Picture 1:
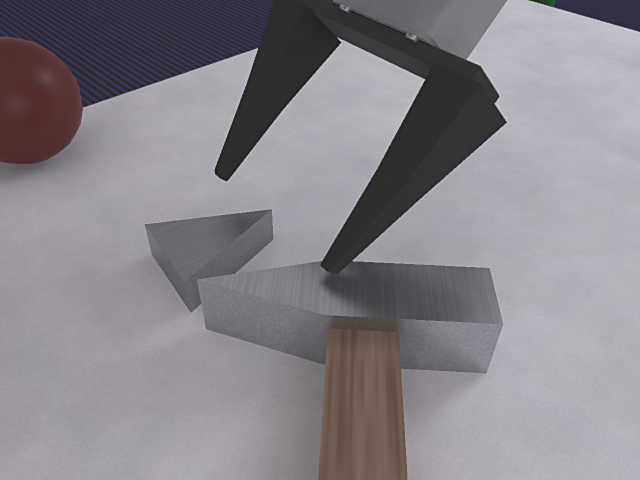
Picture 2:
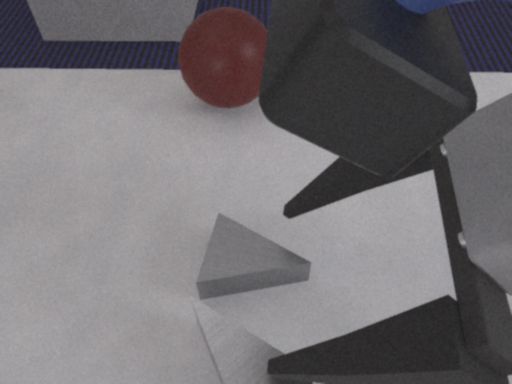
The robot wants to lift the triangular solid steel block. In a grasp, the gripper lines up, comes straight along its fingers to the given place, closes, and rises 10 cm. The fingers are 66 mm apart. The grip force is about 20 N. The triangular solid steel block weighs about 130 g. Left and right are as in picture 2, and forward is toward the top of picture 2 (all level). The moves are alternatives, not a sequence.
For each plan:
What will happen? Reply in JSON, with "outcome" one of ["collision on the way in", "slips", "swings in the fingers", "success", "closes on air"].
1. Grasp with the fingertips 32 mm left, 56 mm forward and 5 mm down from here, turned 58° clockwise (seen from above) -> {"outcome": "closes on air"}
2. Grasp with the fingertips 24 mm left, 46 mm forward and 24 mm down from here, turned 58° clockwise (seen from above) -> {"outcome": "slips"}
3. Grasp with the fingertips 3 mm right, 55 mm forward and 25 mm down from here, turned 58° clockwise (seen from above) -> {"outcome": "collision on the way in"}
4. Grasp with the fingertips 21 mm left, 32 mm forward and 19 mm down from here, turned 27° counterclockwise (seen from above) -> {"outcome": "success"}
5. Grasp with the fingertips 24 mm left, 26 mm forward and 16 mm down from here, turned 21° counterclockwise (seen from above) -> {"outcome": "success"}
